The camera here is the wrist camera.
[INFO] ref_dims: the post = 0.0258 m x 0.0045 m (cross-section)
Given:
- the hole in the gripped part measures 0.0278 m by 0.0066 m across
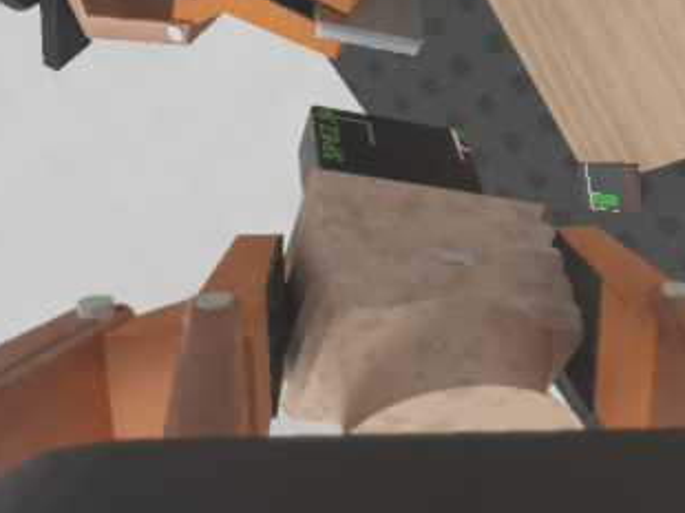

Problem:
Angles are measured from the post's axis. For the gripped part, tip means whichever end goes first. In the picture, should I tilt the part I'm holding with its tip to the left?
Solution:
No
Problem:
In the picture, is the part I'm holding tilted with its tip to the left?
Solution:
Yes
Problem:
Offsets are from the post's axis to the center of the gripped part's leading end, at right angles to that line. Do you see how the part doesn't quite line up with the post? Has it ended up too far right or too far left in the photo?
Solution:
It's ended up too far right.
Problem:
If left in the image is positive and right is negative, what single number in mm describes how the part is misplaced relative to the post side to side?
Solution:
-1.1 mm
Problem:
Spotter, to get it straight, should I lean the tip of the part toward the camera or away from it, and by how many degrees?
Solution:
Toward the camera, 8°
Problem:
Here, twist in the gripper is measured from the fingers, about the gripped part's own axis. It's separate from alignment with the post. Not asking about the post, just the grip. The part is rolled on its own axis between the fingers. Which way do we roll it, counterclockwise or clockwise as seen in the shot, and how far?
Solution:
Counterclockwise, 17°
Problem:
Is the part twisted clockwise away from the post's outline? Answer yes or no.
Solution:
Yes
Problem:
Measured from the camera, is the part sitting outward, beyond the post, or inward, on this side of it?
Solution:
Outward
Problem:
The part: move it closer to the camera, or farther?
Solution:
Closer
